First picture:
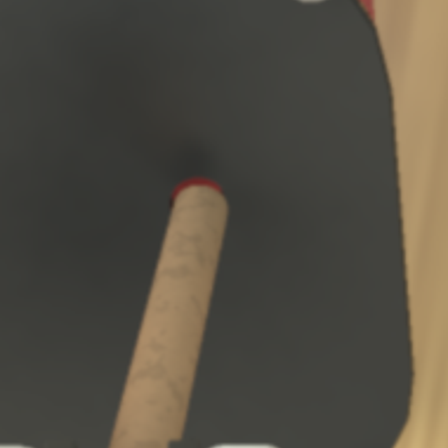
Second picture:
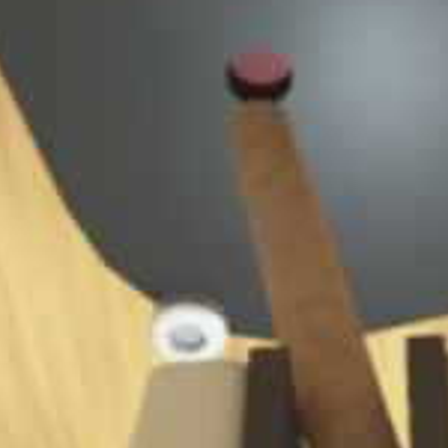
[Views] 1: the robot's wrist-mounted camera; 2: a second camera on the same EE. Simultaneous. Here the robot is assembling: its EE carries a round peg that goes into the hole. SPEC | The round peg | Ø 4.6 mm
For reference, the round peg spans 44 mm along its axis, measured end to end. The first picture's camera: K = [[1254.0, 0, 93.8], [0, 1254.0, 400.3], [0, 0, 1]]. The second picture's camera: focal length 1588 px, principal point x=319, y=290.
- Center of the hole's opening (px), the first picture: x=197, y=203
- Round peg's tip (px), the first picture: x=200, y=208
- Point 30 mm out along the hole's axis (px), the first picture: x=219, y=399
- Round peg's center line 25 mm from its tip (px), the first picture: x=157, y=394
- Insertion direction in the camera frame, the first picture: [0.01, -0.59, 0.81]
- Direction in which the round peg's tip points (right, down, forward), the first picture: [0.19, -0.64, 0.74]
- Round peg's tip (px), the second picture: x=259, y=130
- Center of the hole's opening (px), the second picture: x=259, y=77
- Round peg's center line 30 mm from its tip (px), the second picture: x=326, y=356
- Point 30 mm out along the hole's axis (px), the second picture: x=236, y=328
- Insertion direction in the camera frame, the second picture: [0.01, -0.59, 0.81]
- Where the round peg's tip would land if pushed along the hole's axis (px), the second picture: x=262, y=99
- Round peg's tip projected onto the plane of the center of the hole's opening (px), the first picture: x=198, y=185
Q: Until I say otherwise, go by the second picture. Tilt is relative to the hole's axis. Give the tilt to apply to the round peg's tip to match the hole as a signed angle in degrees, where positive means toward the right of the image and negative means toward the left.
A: +9°
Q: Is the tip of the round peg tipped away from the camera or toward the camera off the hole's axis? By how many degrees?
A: Away, 7°
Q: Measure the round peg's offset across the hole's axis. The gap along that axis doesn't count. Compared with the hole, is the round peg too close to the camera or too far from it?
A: Too far
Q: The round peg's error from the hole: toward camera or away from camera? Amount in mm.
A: Away from camera, 1.7 mm.
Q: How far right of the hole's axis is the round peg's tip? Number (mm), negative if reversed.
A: 0.3
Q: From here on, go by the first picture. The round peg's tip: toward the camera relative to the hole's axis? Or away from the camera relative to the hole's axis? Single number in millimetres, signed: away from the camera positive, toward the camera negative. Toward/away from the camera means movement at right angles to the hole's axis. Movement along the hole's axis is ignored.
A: -1.7
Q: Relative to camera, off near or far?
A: Near
